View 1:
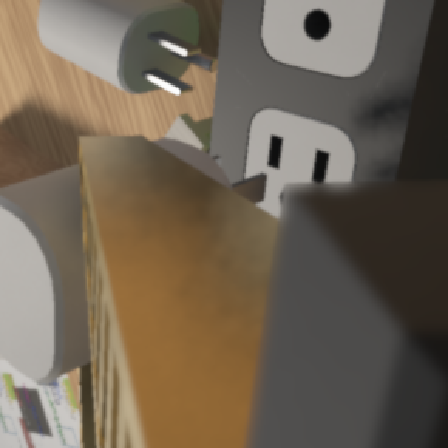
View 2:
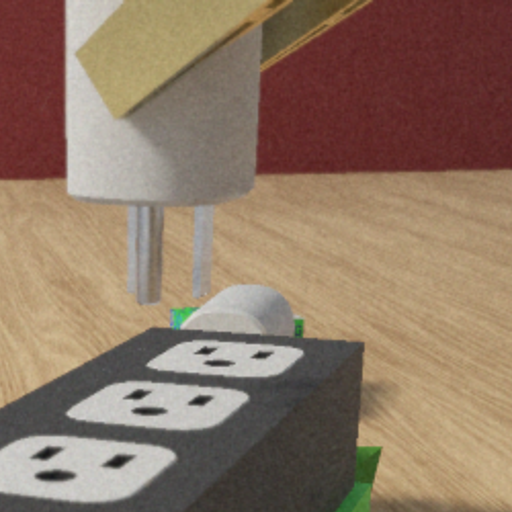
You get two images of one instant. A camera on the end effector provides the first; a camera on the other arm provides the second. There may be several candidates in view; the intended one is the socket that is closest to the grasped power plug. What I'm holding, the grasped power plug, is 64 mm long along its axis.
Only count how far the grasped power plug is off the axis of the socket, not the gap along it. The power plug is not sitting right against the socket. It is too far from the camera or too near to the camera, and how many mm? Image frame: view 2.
Too far from the camera, by 0.8 mm.
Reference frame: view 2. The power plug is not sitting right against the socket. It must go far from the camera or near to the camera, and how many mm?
Near to the camera, by 0.8 mm.
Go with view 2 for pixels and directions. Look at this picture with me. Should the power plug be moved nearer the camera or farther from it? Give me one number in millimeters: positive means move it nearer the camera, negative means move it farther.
+0.8 mm
